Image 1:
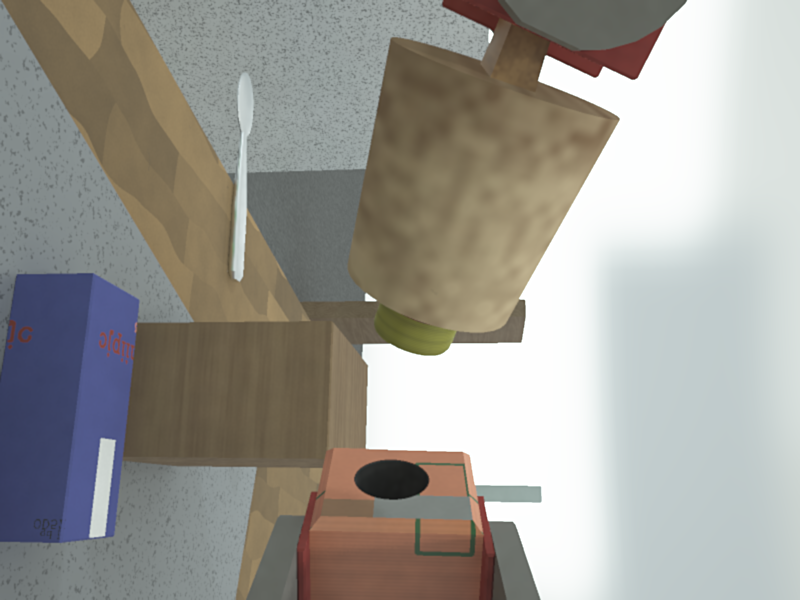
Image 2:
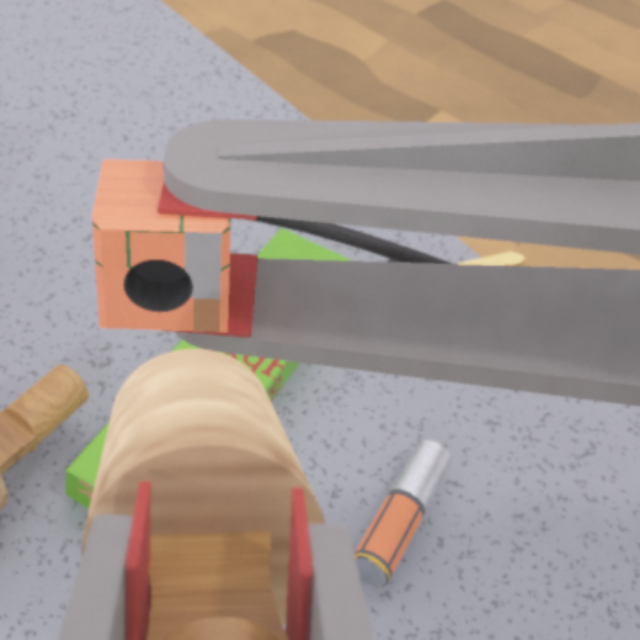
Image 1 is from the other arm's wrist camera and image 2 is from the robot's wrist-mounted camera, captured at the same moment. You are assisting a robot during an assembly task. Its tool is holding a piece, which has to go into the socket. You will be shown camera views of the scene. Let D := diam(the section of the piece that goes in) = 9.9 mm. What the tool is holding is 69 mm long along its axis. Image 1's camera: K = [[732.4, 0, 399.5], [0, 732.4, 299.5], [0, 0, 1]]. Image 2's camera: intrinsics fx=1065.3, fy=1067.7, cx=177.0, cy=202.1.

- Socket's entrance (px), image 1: x=391, y=478
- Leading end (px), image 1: x=411, y=335
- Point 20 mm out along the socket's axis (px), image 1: x=394, y=344
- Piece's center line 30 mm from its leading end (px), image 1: x=498, y=96
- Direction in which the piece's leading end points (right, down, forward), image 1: [-0.31, 0.87, 0.38]
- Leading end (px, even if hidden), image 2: x=188, y=393
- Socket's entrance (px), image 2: x=158, y=286
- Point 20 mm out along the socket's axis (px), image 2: x=147, y=383
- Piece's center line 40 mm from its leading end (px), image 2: x=211, y=606
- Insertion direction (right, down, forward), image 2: [0.06, -0.59, 0.80]
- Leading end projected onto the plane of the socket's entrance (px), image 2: x=196, y=277
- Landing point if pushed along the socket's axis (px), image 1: x=406, y=502
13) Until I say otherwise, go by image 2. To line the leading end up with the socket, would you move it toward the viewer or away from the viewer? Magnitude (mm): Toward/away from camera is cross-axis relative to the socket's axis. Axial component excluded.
Away, 2.4 mm
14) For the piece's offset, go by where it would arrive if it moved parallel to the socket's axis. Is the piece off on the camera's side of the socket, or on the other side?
the camera's side
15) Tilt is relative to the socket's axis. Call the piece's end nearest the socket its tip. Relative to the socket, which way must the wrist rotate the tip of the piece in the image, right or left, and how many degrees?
Right, 4 degrees
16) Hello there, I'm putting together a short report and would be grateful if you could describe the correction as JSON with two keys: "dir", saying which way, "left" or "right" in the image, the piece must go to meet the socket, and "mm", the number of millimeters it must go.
{"dir": "left", "mm": 5.6}
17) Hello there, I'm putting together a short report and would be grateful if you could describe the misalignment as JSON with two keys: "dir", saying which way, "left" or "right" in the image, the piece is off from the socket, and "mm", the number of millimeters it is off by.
{"dir": "right", "mm": 5.6}
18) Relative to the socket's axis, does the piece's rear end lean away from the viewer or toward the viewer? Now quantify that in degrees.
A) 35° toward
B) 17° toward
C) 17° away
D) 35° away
B
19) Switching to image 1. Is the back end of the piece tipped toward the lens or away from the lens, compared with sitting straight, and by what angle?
Toward the lens, 6°
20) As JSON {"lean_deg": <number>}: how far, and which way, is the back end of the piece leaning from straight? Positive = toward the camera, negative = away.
{"lean_deg": 6}
